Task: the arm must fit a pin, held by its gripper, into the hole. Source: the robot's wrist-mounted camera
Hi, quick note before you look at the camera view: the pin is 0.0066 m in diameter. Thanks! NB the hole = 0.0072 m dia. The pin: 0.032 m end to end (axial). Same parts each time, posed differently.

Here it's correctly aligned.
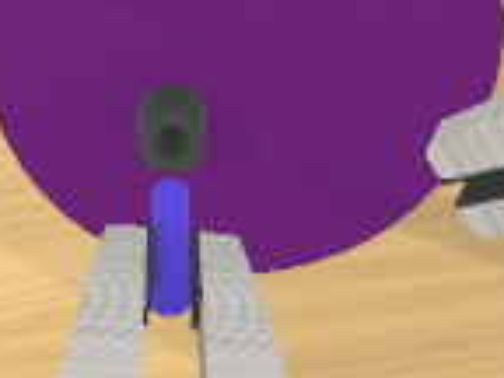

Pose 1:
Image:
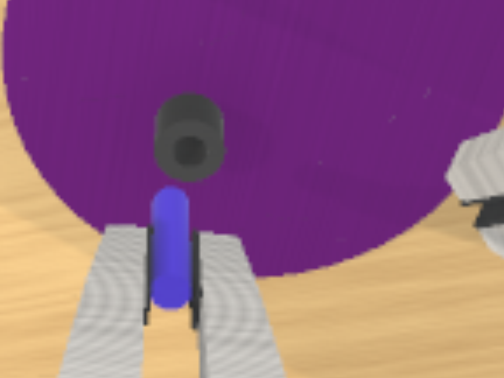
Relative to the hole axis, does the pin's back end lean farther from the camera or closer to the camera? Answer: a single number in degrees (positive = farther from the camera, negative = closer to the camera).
-8.3
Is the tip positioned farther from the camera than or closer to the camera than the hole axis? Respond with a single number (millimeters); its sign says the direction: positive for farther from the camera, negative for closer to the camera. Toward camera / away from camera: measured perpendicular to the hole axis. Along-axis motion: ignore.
-1.0
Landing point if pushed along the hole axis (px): (171, 147)
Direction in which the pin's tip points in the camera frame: [0.01, -0.47, 0.88]
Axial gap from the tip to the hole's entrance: 20.1 mm

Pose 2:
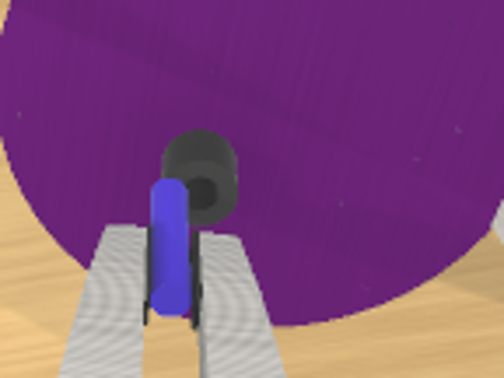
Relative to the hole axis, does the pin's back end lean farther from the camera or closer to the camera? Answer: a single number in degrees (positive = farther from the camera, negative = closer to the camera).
0.2
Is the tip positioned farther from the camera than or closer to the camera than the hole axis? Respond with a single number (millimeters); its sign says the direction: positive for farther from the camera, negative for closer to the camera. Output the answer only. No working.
-0.4
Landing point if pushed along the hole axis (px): (168, 192)
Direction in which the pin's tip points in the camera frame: [0.00, -0.57, 0.82]
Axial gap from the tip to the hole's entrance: 0.4 mm

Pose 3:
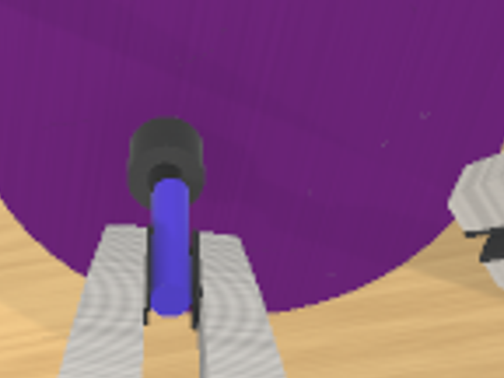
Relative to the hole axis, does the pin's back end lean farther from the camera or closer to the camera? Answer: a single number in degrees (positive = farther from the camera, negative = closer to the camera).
0.1
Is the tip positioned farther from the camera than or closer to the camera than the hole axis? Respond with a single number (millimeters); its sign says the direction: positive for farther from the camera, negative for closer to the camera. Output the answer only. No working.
1.7
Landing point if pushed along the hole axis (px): (170, 187)
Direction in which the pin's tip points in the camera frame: [0.01, -0.56, 0.83]
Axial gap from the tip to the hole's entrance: 2.1 mm

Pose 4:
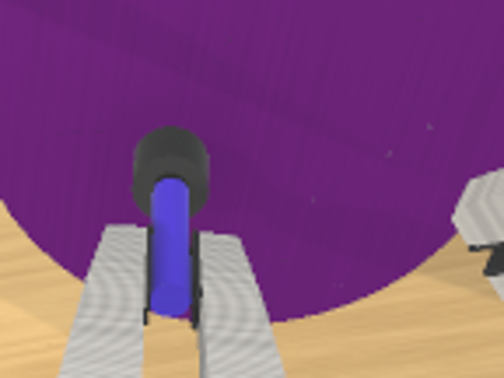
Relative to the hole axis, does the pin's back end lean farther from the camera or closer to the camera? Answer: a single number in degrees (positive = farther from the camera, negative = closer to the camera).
0.1
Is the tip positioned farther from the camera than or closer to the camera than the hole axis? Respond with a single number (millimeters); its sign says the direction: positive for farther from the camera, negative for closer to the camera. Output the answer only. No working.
0.1
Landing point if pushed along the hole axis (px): (171, 190)
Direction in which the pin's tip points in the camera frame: [0.01, -0.56, 0.83]
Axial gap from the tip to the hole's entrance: 1.1 mm

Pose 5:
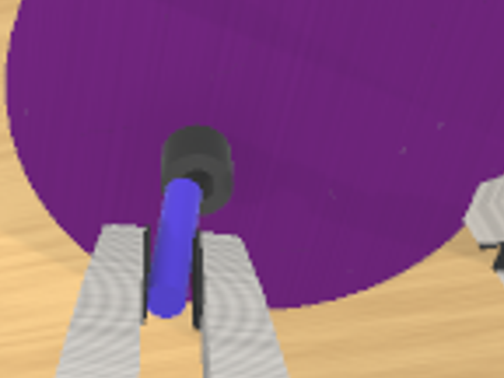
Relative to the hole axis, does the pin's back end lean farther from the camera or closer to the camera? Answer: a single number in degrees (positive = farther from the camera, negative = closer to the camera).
-0.9
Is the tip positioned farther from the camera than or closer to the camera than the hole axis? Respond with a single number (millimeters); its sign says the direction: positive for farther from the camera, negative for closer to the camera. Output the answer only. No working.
-6.0
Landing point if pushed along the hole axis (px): (183, 159)
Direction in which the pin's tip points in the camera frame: [0.11, -0.57, 0.81]
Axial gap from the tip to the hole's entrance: 12.0 mm

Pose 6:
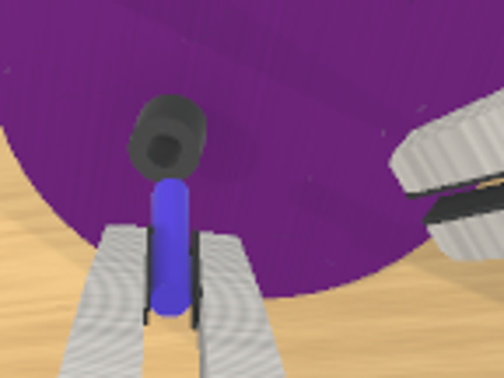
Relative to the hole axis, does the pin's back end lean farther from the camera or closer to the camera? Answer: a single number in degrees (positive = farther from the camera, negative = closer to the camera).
0.9
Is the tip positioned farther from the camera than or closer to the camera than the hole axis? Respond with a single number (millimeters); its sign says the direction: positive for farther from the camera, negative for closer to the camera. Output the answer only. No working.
0.7
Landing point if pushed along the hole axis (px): (181, 159)
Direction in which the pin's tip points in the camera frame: [0.01, -0.56, 0.83]
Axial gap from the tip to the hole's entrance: 14.1 mm

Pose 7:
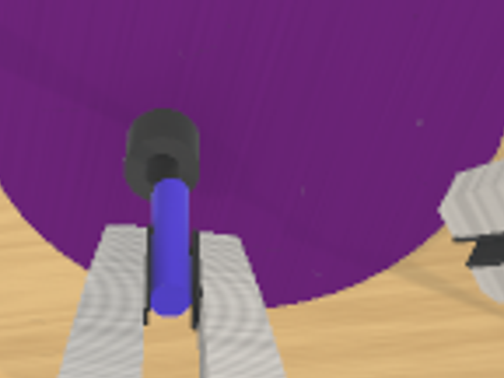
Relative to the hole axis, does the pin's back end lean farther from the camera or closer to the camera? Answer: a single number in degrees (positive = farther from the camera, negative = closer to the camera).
0.0
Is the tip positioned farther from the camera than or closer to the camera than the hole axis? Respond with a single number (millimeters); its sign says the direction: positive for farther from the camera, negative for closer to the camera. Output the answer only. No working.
1.7
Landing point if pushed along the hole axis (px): (171, 178)
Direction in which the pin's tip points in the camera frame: [0.01, -0.56, 0.83]
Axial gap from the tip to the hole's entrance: 5.3 mm
